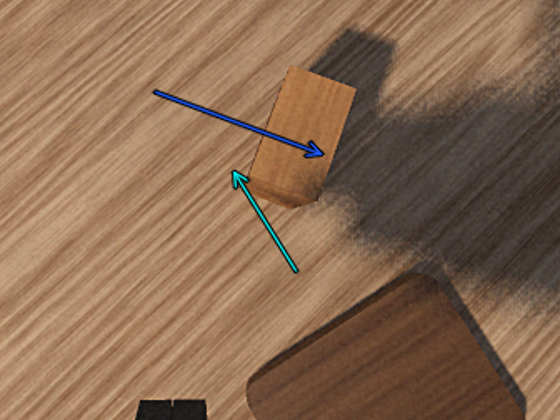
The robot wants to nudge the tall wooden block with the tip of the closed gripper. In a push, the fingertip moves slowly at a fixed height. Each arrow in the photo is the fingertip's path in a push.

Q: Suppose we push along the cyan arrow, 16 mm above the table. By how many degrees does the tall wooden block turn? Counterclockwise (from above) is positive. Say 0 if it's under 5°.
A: -30

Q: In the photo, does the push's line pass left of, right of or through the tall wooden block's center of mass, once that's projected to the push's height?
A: Left of it

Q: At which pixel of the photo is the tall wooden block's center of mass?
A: (290, 147)

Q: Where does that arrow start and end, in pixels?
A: From (296, 271) to (234, 172)
